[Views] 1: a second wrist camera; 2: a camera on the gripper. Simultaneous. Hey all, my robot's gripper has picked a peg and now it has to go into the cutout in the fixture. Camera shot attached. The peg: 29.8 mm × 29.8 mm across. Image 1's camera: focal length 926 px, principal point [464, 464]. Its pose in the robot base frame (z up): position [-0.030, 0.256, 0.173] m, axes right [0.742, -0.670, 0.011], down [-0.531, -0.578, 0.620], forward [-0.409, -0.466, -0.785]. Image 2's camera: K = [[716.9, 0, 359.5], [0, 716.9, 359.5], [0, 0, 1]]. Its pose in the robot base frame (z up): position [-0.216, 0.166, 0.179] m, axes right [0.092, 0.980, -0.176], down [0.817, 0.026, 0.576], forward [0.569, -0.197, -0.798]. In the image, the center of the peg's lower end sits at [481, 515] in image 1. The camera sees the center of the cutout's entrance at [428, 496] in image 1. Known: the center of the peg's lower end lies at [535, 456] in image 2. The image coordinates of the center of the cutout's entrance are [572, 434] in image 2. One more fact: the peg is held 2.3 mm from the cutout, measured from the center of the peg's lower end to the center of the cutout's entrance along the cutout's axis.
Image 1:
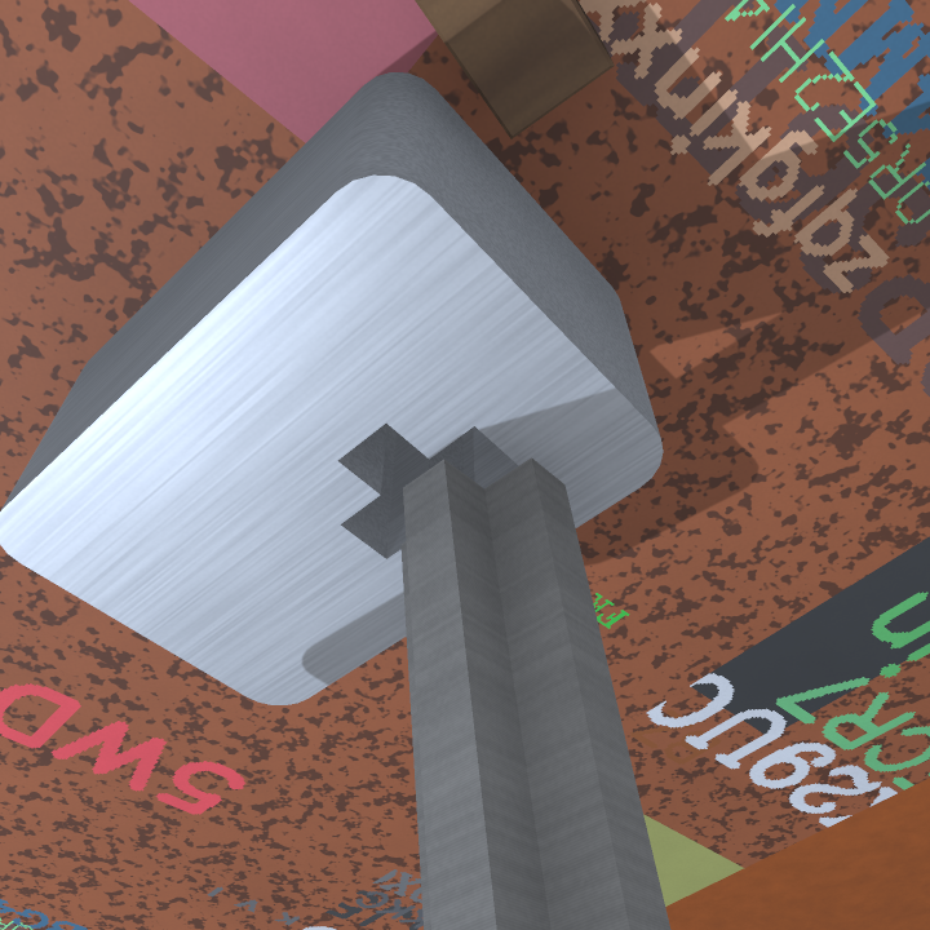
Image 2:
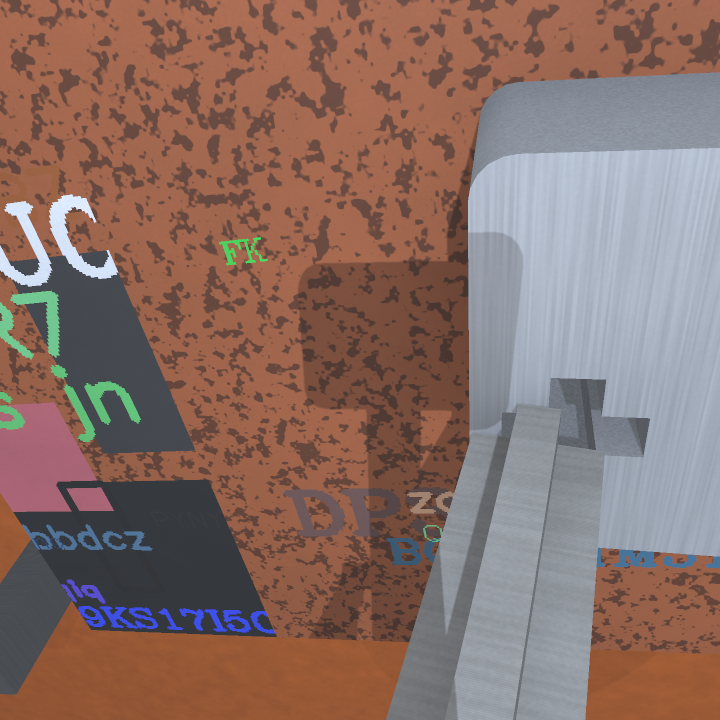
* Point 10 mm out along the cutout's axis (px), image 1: [426, 535]
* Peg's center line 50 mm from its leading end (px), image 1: [520, 786]
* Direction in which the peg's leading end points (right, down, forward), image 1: [-0.09, -0.70, 0.71]
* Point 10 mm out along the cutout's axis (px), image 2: [575, 465]
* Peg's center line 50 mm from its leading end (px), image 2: [501, 639]
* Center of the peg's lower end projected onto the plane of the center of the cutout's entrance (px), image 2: [535, 450]
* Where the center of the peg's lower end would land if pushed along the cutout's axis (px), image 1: [480, 506]
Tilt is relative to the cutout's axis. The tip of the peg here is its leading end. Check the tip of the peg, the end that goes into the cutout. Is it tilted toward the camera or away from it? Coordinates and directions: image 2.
Away from it
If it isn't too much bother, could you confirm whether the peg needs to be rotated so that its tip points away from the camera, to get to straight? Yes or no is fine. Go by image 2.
No
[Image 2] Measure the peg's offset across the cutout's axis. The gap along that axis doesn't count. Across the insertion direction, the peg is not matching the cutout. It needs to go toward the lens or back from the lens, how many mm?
Toward the lens, 4 mm.
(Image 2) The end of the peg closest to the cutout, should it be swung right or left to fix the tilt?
It should be swung left.
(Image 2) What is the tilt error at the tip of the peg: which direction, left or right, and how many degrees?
Right, 8°
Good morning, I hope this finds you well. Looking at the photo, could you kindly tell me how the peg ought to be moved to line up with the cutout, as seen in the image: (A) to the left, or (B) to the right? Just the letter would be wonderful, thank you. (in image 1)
A
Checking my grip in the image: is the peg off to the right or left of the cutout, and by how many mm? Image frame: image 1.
Right, 9 mm
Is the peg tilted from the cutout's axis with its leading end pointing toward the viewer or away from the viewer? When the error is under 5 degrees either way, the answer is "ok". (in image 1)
Toward
